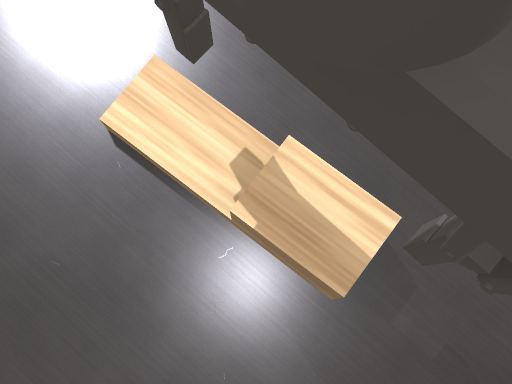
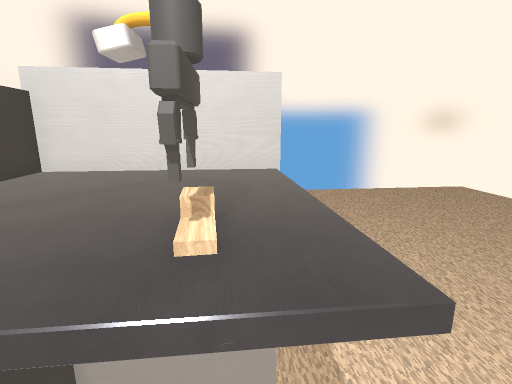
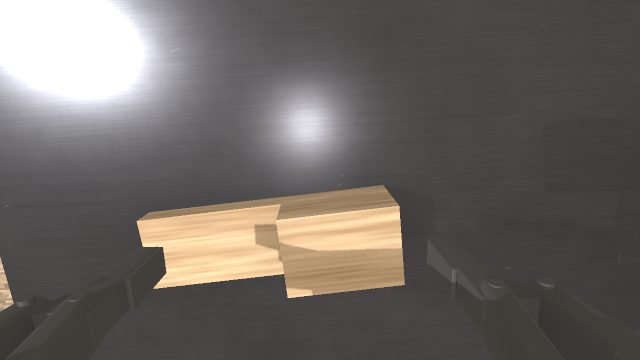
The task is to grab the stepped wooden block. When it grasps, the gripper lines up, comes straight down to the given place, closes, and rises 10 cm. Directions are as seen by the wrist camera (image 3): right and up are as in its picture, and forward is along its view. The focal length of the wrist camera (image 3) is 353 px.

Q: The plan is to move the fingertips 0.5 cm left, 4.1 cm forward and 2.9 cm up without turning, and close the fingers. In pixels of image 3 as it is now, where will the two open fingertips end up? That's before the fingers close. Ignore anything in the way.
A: [189, 188] and [394, 182]

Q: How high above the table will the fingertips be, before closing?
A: 2.5 cm

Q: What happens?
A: The fingers miss it, and close on air.
